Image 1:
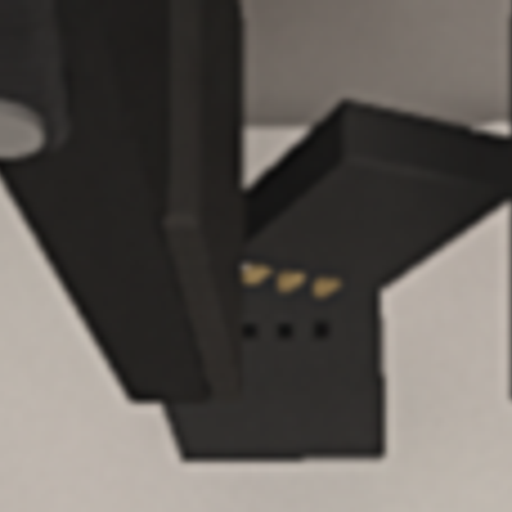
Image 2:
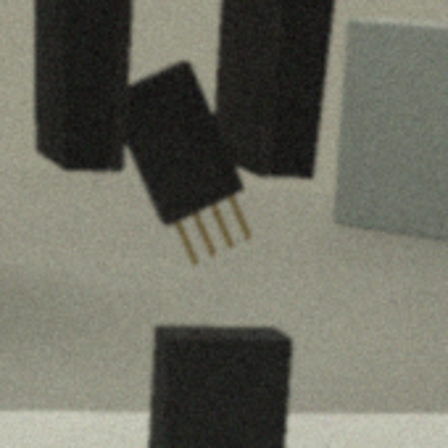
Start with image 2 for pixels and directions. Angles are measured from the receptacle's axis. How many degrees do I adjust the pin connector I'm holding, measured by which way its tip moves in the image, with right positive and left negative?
-26.4°
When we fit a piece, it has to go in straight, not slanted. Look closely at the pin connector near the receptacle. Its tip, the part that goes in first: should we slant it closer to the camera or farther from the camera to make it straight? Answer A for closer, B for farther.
A
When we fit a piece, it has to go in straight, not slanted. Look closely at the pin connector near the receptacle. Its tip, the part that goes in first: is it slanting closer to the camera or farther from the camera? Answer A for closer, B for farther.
B
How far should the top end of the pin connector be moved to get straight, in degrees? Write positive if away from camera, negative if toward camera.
+6.4°
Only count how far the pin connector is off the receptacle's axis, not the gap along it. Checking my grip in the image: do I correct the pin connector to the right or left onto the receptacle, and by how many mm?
Right, 0.8 mm
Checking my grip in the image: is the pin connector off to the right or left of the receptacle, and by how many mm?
Left, 0.8 mm
